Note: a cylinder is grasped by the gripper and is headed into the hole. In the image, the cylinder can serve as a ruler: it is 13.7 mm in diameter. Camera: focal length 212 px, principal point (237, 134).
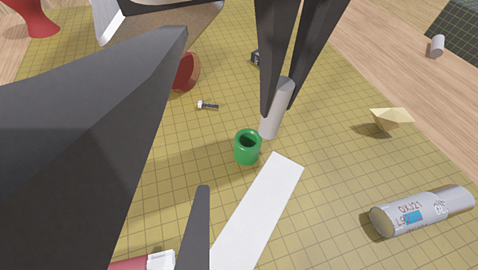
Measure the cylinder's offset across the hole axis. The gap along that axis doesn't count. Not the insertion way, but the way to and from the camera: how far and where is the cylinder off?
3 mm too close to the camera
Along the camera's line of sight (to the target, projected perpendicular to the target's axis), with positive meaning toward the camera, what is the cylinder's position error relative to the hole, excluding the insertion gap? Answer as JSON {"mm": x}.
{"mm": 3}
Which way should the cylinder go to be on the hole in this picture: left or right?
left
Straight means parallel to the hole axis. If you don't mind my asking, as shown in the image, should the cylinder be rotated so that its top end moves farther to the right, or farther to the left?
Its top end should move 2° farther to the left.
